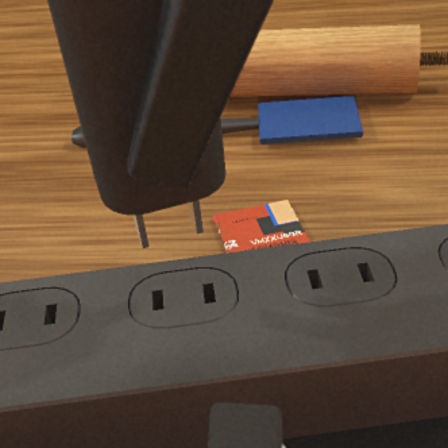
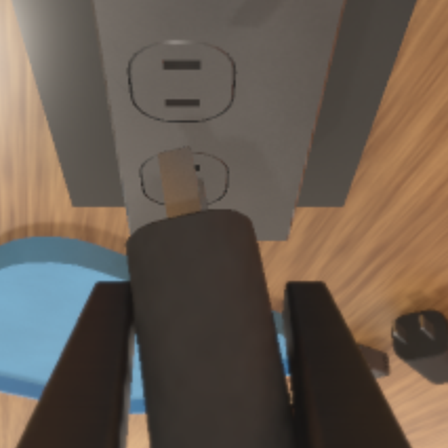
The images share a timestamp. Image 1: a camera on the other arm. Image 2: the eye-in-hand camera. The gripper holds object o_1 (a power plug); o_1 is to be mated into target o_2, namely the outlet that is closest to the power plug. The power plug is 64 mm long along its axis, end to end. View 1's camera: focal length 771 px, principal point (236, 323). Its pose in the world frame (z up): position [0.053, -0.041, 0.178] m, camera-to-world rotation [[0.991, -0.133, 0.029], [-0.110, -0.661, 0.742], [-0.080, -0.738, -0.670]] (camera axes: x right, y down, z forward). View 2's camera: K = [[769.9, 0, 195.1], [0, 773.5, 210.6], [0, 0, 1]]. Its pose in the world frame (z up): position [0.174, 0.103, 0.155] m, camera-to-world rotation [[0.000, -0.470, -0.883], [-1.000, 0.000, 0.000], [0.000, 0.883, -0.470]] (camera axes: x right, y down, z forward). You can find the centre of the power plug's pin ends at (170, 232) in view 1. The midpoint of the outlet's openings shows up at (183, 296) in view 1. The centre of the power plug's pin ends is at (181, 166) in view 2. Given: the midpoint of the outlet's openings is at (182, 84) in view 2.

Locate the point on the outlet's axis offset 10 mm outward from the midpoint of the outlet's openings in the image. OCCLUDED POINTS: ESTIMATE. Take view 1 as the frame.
(178, 264)
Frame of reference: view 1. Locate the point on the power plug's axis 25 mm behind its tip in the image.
(154, 143)
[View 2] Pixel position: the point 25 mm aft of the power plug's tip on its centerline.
(200, 285)
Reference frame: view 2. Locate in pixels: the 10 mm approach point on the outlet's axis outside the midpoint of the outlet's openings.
(181, 125)
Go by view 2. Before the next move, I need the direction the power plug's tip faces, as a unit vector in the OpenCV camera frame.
[-0.15, -0.87, 0.46]
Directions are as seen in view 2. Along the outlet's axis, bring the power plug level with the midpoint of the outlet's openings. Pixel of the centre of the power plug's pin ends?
(182, 86)
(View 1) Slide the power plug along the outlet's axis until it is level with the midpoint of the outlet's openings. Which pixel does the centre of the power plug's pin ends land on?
(180, 296)
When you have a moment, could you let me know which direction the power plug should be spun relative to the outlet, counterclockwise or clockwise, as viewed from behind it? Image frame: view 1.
Clockwise
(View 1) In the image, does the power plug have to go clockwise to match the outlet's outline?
Yes.
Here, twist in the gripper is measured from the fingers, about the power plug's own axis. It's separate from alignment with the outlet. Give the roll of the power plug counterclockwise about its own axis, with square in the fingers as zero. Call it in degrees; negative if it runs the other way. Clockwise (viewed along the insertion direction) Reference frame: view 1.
11
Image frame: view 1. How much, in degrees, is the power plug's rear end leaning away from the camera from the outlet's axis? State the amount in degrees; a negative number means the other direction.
-9
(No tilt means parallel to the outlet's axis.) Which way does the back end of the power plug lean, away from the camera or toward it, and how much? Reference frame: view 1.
Toward the camera, 9 degrees.
